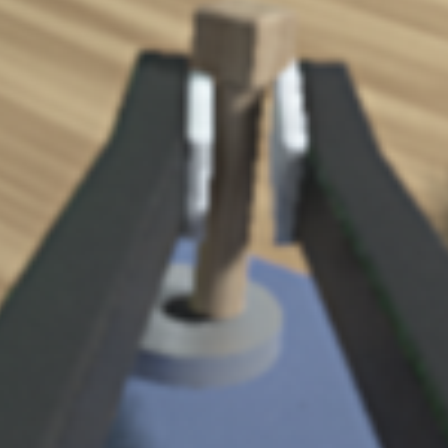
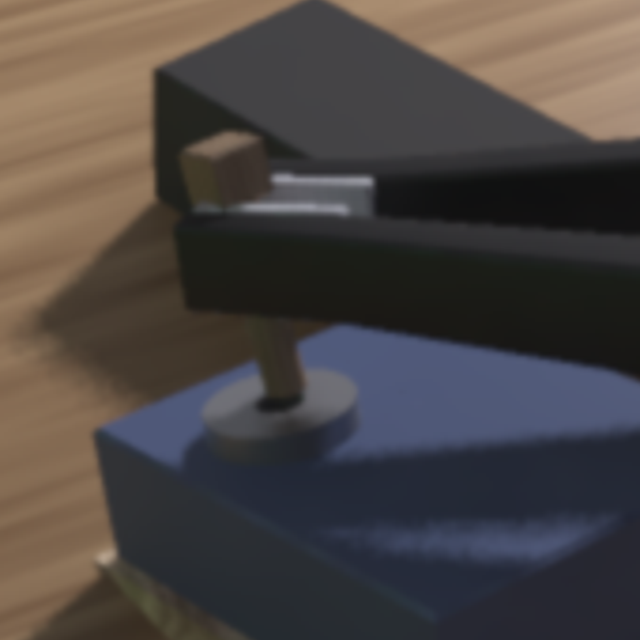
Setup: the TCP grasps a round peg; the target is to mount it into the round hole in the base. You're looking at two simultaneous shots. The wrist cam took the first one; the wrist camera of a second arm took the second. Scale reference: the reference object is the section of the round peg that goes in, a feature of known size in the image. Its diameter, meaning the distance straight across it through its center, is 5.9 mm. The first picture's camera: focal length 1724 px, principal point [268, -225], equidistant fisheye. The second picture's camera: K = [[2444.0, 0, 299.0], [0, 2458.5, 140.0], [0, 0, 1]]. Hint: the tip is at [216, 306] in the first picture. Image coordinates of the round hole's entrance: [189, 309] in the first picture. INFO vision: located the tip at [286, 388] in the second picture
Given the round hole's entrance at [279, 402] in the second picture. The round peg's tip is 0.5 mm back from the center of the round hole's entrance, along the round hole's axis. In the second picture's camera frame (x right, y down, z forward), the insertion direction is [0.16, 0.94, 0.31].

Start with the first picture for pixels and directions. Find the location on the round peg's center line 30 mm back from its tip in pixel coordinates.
[242, 49]
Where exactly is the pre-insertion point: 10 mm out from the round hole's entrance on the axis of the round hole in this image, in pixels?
[195, 230]
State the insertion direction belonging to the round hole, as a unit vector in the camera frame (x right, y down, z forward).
[-0.09, 0.98, 0.20]
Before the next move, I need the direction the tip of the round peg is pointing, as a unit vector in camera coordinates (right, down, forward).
[-0.10, 0.99, 0.09]
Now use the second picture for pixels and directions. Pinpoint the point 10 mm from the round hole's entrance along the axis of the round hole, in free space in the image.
[267, 332]
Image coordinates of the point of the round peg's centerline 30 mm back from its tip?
[228, 177]
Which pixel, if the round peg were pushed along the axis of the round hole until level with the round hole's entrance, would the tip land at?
[287, 392]
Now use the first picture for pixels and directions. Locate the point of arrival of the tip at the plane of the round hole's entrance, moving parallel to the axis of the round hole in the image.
[216, 310]
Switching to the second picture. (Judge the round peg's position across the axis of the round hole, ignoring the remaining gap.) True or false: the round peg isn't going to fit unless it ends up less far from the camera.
True
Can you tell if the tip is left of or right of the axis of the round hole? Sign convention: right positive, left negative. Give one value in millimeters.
+1.3
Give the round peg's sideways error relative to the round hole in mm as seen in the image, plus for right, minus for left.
+1.3 mm
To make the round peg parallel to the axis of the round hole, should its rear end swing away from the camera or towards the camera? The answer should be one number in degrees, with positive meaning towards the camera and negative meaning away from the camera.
+4
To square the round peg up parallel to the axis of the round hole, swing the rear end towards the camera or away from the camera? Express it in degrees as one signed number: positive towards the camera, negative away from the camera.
+4
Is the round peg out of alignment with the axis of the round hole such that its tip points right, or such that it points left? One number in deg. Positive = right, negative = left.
+5
